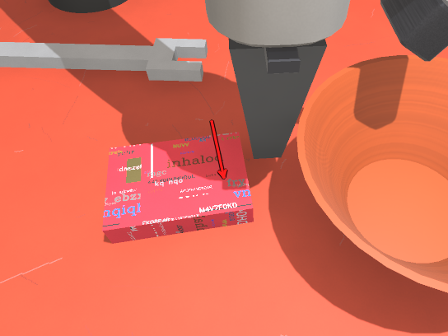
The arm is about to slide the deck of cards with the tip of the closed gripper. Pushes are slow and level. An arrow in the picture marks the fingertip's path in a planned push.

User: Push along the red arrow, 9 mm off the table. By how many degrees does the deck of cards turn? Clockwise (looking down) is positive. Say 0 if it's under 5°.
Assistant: 36
